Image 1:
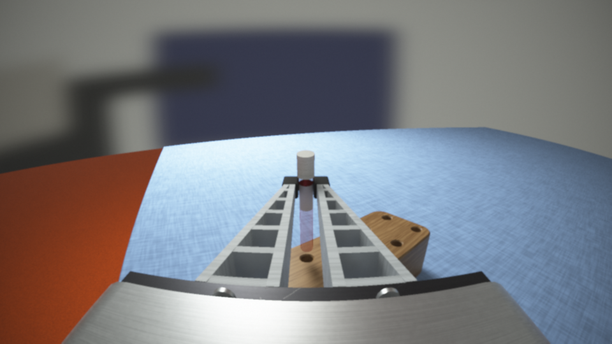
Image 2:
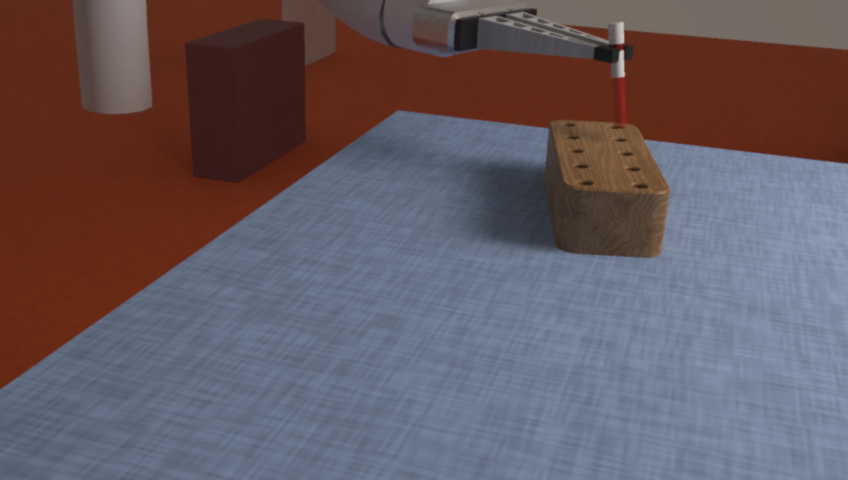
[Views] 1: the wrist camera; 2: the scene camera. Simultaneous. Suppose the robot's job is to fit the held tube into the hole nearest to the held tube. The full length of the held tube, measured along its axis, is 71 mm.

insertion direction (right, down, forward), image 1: [0.00, 0.96, 0.29]

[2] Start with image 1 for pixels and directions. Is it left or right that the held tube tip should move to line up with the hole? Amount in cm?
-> right, 0.01 cm
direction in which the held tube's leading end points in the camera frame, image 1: [0.01, 0.89, 0.47]
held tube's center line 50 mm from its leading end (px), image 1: (306, 185)
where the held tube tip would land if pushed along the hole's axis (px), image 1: (306, 258)
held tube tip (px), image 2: (620, 127)
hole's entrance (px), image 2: (618, 139)

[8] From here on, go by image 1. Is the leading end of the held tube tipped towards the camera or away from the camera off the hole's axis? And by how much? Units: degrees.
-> away, 11°

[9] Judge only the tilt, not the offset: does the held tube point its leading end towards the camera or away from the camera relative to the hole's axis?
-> away
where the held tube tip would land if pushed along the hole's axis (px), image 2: (618, 139)
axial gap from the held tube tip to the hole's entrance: 0.84 cm
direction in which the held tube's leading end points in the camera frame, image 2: [0.10, 0.96, 0.25]
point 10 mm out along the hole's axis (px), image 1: (306, 246)
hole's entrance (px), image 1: (306, 258)
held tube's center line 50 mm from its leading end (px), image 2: (617, 54)
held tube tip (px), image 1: (306, 248)
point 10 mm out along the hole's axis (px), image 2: (620, 125)
